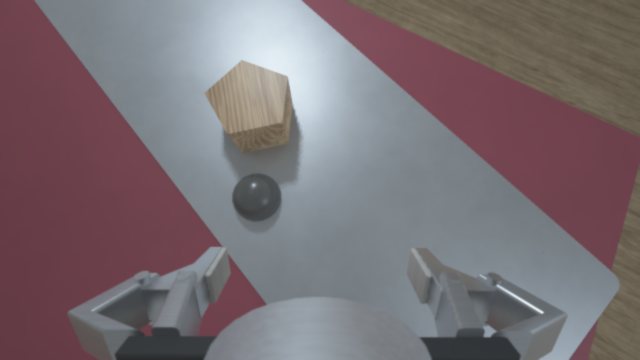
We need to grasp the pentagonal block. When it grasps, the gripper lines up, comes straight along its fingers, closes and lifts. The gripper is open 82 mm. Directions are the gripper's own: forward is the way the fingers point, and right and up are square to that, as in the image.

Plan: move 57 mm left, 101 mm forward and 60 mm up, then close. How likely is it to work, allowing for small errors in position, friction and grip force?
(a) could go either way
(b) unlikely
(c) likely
b

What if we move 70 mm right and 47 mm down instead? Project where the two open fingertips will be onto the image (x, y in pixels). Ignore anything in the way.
(373, 335) and (529, 336)

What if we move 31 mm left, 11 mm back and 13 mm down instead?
(152, 302) and (341, 303)

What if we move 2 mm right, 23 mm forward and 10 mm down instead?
(249, 248) and (395, 248)

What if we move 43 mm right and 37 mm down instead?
(321, 320) and (482, 321)
